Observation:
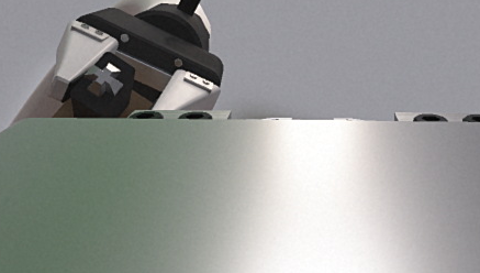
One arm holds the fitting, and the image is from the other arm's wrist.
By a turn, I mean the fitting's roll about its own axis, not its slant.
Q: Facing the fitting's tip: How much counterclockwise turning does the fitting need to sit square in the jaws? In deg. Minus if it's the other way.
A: 10
